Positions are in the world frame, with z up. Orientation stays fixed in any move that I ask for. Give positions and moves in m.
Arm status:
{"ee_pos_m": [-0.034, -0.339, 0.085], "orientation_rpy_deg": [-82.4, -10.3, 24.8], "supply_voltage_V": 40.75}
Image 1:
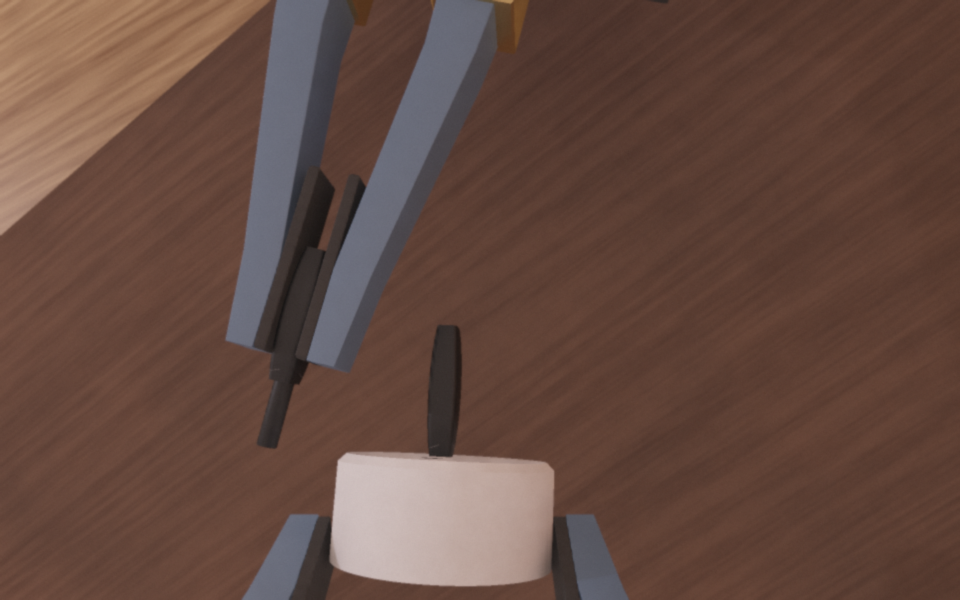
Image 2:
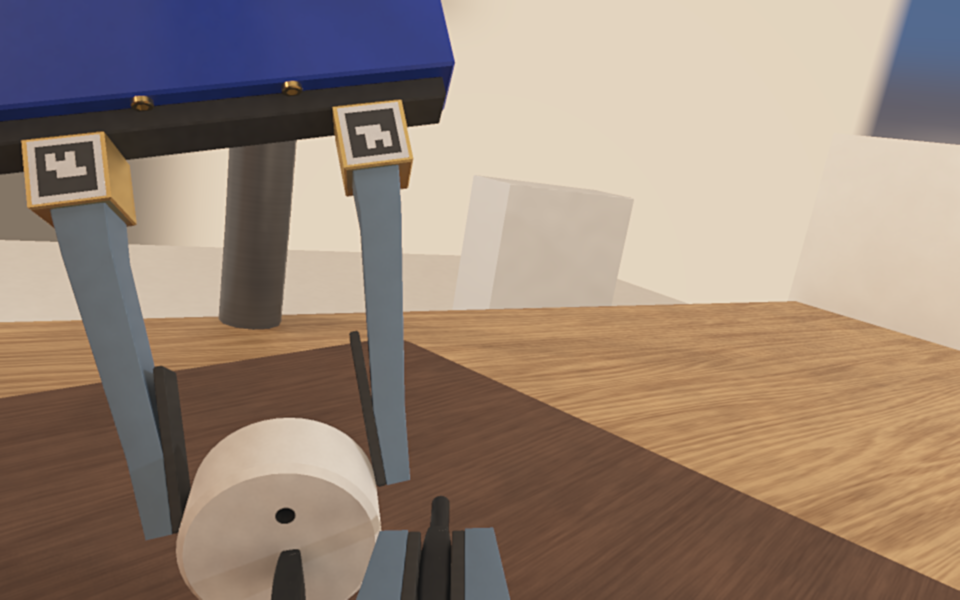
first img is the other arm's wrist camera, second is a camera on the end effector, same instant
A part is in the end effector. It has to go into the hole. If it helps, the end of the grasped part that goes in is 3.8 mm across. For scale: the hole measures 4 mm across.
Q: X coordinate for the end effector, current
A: -0.034
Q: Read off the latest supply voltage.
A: 40.75 V
